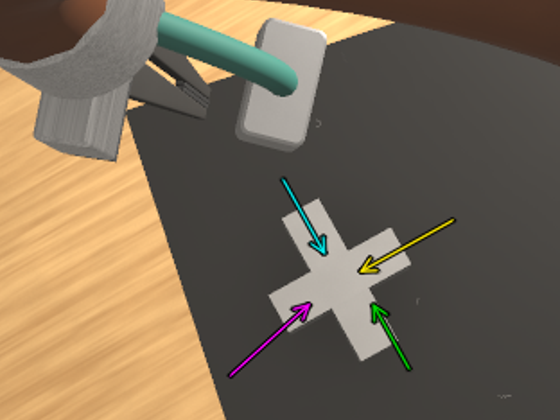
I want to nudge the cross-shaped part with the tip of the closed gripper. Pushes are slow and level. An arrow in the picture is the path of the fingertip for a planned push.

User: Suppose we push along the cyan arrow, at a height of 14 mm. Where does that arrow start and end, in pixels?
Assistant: From (283, 179) to (324, 252)

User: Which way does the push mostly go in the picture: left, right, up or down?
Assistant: down

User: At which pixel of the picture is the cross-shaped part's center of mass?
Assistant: (339, 282)

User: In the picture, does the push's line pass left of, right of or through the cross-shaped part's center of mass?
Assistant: Through it

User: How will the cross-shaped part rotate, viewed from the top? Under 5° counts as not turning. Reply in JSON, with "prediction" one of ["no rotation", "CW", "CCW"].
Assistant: {"prediction": "no rotation"}
